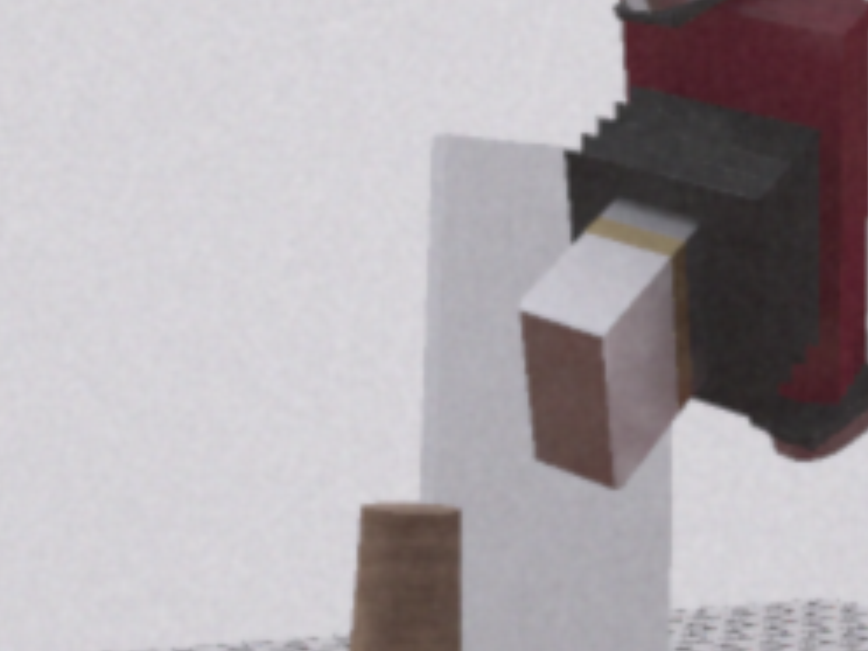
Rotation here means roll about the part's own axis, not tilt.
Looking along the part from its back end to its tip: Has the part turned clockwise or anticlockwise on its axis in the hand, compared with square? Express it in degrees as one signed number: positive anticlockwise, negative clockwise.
16
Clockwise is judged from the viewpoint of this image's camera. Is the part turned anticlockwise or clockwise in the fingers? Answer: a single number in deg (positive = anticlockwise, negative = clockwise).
-16
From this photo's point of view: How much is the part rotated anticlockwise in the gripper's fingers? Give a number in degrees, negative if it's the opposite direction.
-16
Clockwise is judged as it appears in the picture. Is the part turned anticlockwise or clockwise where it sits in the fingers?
Clockwise
